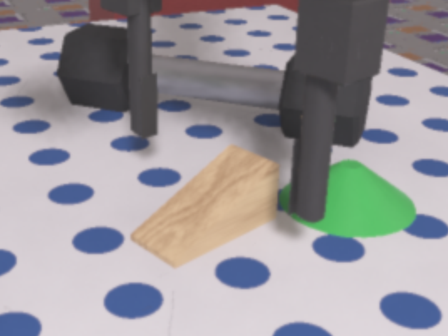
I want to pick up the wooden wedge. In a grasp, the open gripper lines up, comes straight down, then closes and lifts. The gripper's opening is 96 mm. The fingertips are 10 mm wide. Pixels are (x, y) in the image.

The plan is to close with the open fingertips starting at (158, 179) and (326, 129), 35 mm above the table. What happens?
The fingers miss it, and close on air.
